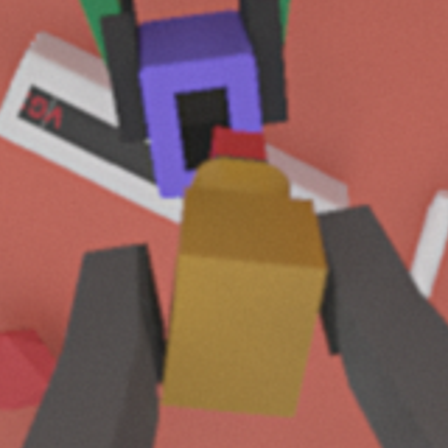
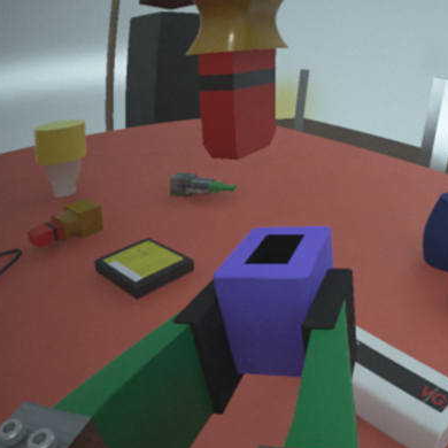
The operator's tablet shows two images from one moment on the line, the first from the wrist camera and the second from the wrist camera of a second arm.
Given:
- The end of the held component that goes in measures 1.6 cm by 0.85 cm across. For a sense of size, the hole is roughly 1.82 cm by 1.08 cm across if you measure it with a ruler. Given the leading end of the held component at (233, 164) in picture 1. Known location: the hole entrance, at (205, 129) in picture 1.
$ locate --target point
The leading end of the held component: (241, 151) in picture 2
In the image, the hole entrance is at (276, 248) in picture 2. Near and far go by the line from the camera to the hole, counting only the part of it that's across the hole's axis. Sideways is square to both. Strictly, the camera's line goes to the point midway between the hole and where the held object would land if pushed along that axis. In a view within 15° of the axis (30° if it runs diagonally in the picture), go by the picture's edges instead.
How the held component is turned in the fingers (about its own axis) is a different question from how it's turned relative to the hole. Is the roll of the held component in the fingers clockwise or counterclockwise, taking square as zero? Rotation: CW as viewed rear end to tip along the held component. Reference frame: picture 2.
clockwise

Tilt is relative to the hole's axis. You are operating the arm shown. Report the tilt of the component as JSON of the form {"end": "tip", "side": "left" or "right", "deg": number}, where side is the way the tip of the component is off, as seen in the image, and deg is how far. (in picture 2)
{"end": "tip", "side": "left", "deg": 2.7}

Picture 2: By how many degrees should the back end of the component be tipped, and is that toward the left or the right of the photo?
2.7°, toward the left.

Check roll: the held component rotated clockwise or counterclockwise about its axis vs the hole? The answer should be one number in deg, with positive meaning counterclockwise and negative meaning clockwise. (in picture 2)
-12.7

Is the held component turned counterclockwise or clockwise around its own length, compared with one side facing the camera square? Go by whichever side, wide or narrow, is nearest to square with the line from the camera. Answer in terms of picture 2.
clockwise

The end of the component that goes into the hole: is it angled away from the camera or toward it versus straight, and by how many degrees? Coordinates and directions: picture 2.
Away from the camera, 4.4°

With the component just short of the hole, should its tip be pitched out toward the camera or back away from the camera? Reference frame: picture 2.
Out toward the camera

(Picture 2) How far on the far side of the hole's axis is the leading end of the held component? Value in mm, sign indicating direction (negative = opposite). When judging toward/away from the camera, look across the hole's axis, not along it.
-3.2

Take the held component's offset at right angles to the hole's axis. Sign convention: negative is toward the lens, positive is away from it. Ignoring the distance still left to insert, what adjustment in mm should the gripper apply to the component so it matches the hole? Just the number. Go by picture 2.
3.2

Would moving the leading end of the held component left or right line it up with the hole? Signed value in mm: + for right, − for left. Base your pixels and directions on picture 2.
+5.3

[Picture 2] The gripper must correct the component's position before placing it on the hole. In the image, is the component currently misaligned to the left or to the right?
To the left
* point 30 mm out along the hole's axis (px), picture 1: (217, 204)
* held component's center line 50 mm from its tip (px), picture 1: (240, 323)
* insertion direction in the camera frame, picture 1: [0.01, -0.49, 0.87]
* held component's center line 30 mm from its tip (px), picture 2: (239, 13)
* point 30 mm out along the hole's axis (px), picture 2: (263, 125)
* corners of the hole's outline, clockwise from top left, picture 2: (266, 234), (305, 234), (287, 264), (243, 264)
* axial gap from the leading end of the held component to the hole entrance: 25.1 mm
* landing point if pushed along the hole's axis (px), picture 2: (255, 256)
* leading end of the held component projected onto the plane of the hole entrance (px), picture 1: (221, 105)

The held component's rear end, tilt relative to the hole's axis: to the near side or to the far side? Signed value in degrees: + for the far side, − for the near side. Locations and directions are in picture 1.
-3.4

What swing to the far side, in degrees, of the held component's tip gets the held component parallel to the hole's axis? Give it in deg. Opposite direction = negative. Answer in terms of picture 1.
-3.4
